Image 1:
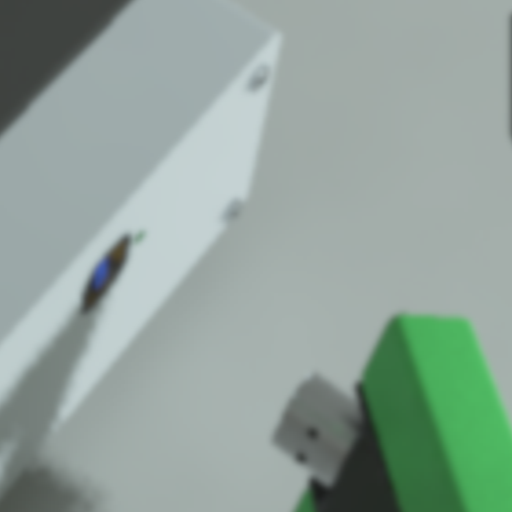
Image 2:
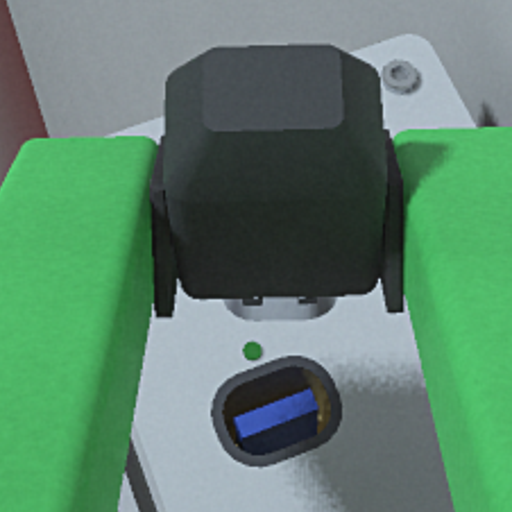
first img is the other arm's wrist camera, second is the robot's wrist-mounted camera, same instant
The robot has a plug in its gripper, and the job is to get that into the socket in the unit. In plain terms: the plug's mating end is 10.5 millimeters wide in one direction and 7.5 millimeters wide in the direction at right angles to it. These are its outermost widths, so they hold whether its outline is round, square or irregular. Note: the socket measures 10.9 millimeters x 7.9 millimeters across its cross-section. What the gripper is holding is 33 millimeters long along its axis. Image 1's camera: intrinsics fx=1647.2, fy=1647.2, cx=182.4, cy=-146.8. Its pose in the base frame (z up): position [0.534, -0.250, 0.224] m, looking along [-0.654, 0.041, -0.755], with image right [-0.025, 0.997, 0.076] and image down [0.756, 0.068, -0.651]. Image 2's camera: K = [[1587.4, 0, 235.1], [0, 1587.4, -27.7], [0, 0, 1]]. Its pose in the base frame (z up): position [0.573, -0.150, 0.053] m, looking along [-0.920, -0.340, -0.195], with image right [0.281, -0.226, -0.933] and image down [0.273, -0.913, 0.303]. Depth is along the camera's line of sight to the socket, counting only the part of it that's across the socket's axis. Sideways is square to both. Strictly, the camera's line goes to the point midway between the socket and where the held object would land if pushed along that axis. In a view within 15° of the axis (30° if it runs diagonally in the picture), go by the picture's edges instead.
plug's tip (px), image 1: (292, 406)
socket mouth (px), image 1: (105, 273)
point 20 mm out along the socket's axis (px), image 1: (233, 368)
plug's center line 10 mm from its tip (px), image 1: (361, 456)
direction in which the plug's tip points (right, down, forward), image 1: [-0.80, -0.48, 0.36]
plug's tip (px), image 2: (279, 281)
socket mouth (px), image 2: (276, 410)
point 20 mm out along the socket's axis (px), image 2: (276, 331)
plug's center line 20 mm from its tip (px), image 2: (275, 172)
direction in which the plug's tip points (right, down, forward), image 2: [0.04, 0.58, 0.81]
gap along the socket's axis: 28 mm
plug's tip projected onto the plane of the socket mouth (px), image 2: (279, 400)
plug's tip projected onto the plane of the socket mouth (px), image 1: (109, 271)
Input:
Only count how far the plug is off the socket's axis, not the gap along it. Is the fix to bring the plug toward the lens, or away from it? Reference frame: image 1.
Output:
Toward the lens, 1 mm.
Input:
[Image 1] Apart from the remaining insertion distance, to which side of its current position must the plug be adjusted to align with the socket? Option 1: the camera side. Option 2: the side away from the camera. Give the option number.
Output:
1
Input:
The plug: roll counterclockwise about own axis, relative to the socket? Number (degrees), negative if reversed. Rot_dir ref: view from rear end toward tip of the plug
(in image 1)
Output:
-21
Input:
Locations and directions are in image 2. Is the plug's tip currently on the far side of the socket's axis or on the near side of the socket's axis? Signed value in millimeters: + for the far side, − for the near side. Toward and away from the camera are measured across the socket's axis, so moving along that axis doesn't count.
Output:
1
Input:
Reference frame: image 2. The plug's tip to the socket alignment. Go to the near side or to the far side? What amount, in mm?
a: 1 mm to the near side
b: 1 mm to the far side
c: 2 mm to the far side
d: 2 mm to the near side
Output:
a
